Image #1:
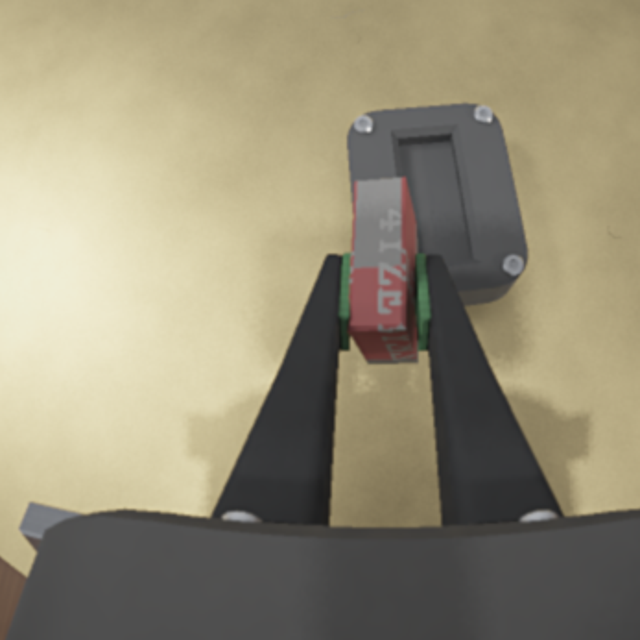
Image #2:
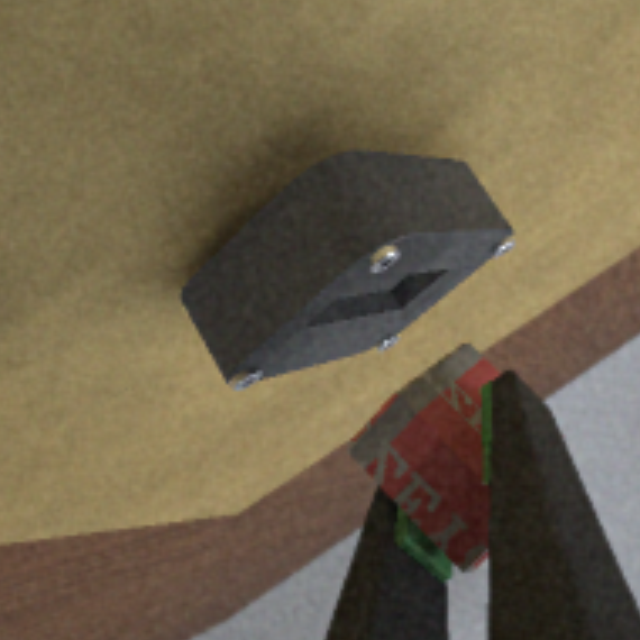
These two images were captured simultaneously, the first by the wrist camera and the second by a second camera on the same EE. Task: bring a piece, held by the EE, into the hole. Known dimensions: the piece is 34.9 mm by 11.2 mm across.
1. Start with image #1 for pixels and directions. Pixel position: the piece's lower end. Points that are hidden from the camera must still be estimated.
(394, 294)

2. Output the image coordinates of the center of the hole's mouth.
(434, 193)

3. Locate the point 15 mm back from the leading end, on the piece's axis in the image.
(384, 266)

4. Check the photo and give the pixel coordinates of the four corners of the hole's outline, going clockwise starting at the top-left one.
(397, 135), (452, 130), (474, 256), (414, 263)

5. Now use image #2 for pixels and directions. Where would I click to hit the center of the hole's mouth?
(383, 303)

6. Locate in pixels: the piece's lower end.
(411, 387)

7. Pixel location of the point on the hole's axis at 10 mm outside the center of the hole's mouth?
(409, 344)

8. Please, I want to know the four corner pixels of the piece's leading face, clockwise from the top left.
(393, 393), (462, 343), (426, 382), (349, 442)

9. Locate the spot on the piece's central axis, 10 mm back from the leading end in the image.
(458, 434)

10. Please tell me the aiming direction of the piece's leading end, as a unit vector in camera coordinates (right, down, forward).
[-0.72, -0.68, 0.17]

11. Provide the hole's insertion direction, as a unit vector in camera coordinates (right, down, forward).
[-0.55, -0.79, 0.28]

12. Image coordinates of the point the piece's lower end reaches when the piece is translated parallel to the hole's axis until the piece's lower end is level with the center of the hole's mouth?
(337, 266)

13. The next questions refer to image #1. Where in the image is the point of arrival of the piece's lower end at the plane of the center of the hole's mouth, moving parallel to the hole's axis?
(392, 315)

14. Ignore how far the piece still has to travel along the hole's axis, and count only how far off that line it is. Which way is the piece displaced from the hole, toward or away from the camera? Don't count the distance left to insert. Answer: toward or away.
toward

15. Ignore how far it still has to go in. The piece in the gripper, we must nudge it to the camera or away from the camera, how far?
Away from the camera, 37.6 mm.

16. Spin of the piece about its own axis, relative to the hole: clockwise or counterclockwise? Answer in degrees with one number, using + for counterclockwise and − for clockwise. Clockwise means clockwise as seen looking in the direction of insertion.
-6

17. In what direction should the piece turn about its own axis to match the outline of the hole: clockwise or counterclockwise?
Counterclockwise

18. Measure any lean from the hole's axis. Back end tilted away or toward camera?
away

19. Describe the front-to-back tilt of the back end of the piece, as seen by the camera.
Leaning away from the camera

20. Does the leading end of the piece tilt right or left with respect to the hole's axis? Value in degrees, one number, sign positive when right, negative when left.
11

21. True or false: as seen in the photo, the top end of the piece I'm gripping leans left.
True
